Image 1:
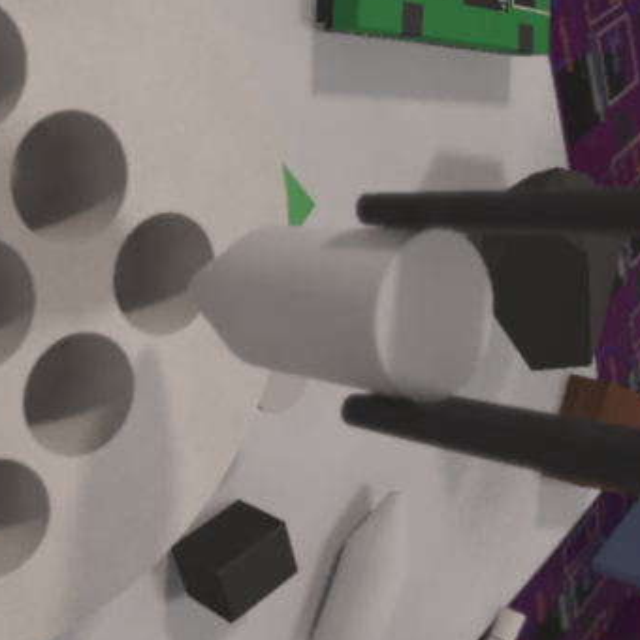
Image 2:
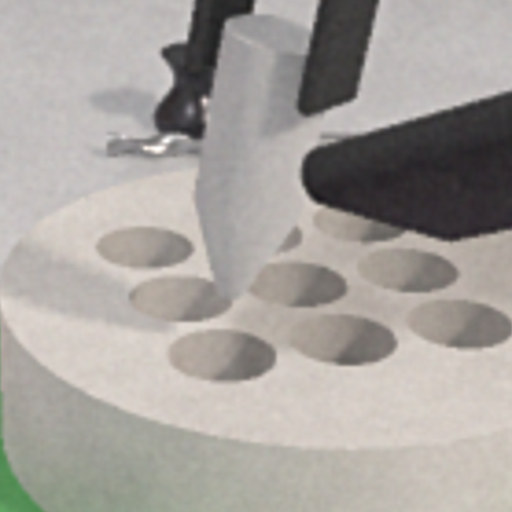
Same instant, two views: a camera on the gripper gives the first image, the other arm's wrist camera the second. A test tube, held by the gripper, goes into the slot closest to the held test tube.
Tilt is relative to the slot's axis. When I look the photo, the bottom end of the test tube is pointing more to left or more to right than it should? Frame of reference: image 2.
left
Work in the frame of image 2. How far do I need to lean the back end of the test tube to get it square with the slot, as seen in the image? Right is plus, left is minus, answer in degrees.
-7°
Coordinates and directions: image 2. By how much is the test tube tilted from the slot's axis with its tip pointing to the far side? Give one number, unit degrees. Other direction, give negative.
-1
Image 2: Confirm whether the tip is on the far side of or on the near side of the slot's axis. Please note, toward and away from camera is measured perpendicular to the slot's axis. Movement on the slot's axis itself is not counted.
far side
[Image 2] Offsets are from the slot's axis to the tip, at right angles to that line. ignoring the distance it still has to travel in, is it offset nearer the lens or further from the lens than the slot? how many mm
further from the lens, 1.9 mm
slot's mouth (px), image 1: [166, 274]
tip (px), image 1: [201, 288]
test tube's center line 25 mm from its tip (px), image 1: [297, 300]
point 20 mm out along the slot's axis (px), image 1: [238, 293]
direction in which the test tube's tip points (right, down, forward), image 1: [-0.58, -0.01, 0.81]
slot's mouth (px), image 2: [221, 355]
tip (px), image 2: [229, 293]
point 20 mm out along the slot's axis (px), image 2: [227, 265]
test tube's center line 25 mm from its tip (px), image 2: [253, 175]
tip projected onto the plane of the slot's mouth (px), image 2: [225, 350]
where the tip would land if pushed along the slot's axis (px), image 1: [156, 276]
